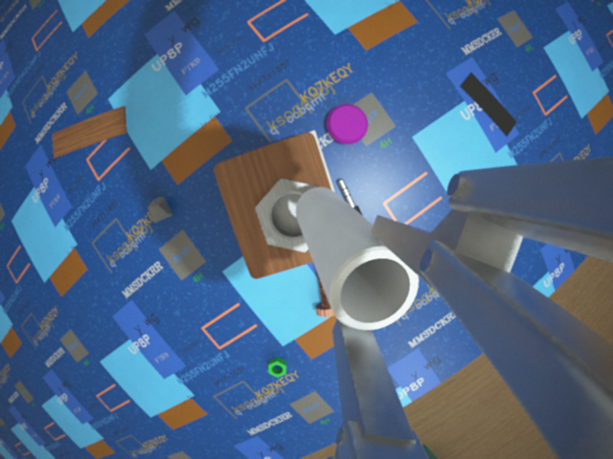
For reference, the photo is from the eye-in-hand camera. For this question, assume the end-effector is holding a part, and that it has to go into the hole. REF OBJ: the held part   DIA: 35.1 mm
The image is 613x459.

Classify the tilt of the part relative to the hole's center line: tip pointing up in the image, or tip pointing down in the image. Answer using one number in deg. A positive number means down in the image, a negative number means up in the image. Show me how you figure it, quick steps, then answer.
Tip at [319, 210]
50 mm back along its center line: [333, 230]
If it were straight, that would be at [322, 218]
The difference has a component of 12.2 px down in the image
At about 1.71 px/mm, that's 12.2 / 1.71 = 7.1 mm
Its back end leans asin(7.1 / 50) = 8° that way, so its tip points up in the image
So: -8

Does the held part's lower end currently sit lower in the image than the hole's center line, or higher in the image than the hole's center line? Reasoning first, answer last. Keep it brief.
Tip at [319, 210], hole at [293, 215]
Gap along the axis ≈ 20.5 mm
Pushed straight in, it lands at [318, 208]
Its miss has a component of 7.7 px up in the image
Scale that way ≈ 1.25 px/mm
Offset = 7.7 / 1.25 = 6.2 mm
So: Higher

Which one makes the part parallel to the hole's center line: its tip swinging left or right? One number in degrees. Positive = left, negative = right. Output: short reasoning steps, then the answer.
Tip at [319, 210]
50 mm back along its center line: [333, 230]
If it were straight, that would be at [322, 218]
The difference has a component of 11.5 px right
At about 1.72 px/mm, that's 11.5 / 1.72 = 6.7 mm
Its back end leans asin(6.7 / 50) = 8° that way, so its tip points left
So: -8
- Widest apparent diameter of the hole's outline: 44 px
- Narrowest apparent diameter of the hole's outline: 44 px
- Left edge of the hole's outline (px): [271, 215]
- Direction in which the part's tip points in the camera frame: [-0.13, -0.28, 0.95]
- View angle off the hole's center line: 7°
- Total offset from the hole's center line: 21.3 mm
